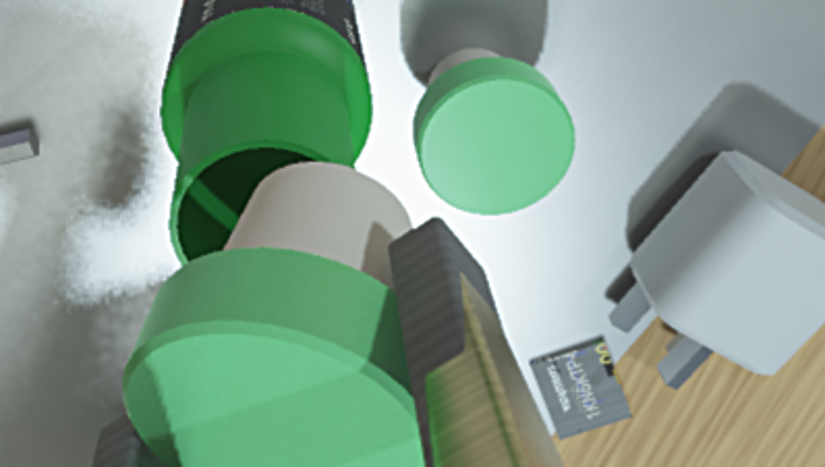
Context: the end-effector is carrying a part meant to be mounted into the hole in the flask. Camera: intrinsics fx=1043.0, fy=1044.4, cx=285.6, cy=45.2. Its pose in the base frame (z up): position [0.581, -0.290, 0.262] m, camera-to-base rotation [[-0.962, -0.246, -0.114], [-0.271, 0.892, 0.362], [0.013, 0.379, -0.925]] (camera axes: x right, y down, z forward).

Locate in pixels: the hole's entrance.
(266, 226)
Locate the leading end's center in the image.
(331, 224)
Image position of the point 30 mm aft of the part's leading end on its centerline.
(283, 398)
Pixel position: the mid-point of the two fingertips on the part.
(286, 354)
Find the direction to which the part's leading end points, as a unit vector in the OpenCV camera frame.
[0.23, -0.59, 0.78]
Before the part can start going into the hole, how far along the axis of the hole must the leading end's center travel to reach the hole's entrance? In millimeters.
11.1 mm
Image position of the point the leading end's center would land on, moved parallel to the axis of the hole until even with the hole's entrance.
(327, 185)
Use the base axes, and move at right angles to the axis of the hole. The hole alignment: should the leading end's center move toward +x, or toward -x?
+x
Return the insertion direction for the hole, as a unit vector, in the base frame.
[0.00, 0.00, -1.00]
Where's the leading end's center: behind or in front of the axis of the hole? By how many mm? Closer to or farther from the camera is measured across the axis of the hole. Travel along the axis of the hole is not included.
in front, 6.9 mm
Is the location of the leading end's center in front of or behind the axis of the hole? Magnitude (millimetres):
in front, 6.9 mm
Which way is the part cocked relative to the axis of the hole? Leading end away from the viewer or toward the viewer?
toward
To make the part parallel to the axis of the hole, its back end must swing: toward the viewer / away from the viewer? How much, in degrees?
toward, 14°
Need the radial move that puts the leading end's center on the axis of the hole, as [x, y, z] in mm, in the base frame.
[7.3, 9.7, 0.0]
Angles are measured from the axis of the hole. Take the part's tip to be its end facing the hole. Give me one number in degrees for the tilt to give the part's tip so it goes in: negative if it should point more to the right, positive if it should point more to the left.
+15°
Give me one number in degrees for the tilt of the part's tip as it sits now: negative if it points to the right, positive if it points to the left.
-15°
